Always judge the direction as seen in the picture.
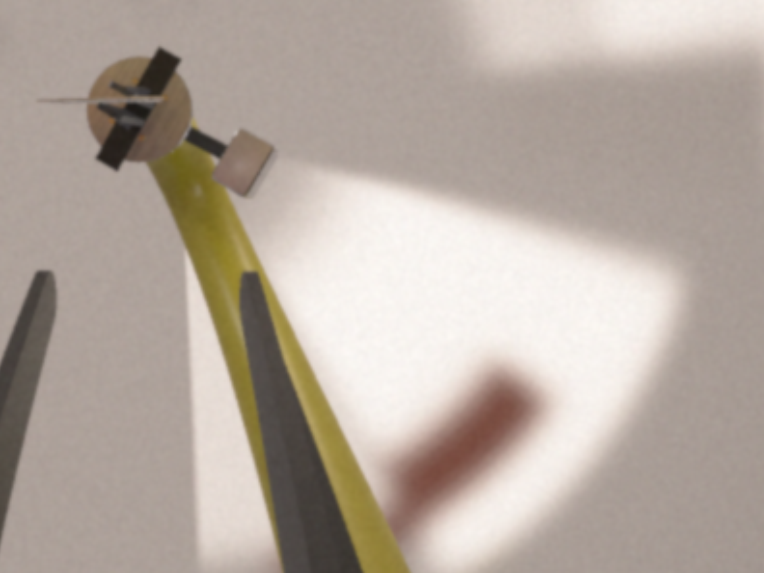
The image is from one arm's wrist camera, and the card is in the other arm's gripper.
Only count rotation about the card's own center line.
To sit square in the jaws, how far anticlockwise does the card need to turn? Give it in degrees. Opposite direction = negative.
-31
